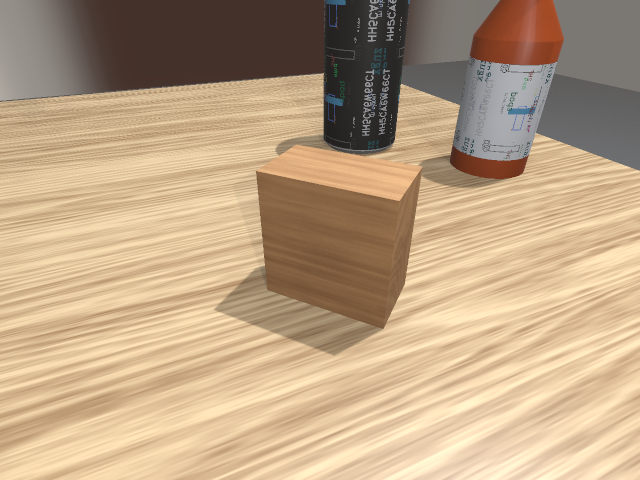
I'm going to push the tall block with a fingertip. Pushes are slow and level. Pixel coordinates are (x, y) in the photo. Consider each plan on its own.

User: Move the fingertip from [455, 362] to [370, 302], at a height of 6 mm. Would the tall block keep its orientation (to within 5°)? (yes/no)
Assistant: yes

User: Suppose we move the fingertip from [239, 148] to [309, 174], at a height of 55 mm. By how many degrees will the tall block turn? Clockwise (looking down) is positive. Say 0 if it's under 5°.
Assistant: 0

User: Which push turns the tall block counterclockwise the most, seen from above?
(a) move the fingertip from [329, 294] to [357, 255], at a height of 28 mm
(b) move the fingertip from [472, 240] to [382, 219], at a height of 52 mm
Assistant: (a)
